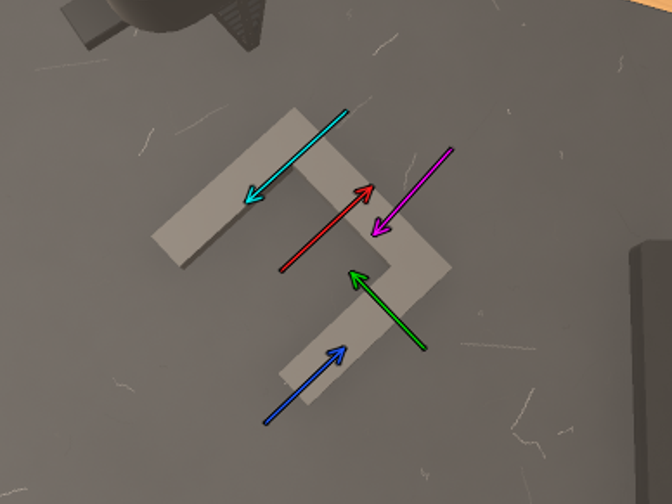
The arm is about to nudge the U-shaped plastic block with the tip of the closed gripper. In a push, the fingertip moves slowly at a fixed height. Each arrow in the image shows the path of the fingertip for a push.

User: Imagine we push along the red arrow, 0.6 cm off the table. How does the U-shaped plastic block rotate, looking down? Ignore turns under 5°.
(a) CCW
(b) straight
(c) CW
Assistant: b
